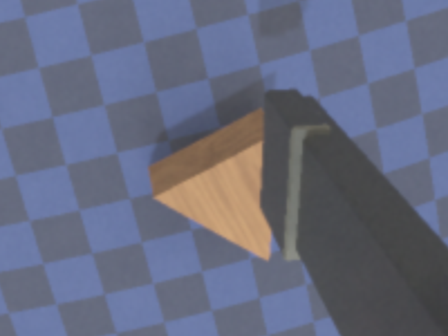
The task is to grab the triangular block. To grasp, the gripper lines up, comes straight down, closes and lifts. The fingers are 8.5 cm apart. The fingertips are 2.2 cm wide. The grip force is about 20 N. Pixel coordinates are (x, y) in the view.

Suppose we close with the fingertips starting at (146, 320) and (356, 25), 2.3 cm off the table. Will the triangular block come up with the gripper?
No
